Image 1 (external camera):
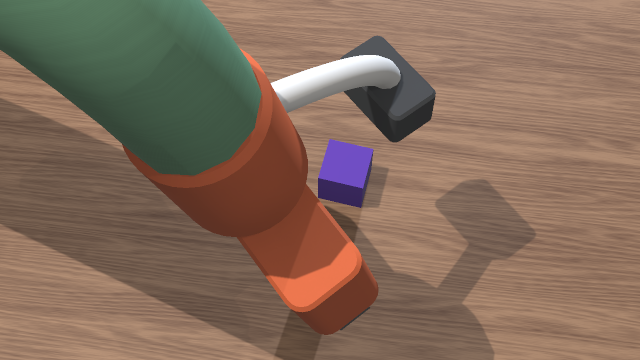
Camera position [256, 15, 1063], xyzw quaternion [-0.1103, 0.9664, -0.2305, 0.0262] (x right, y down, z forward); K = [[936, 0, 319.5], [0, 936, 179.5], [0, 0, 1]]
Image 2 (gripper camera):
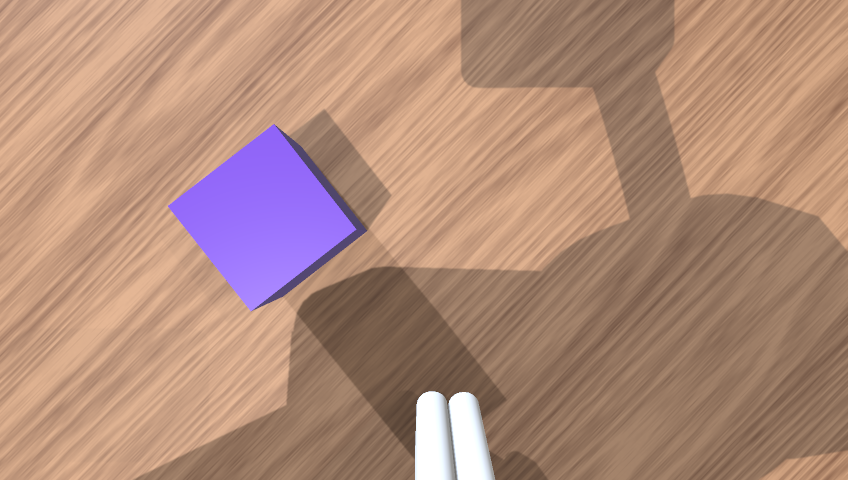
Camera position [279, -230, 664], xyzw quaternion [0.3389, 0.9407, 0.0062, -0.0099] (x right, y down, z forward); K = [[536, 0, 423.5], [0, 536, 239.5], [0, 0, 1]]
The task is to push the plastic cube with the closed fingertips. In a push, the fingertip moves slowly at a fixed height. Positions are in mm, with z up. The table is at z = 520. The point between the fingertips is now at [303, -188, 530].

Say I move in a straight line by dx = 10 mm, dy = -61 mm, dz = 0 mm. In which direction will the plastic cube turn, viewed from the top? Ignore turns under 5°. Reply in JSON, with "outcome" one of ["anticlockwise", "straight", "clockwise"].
{"outcome": "clockwise"}

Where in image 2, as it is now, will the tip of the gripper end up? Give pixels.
[259, 264]
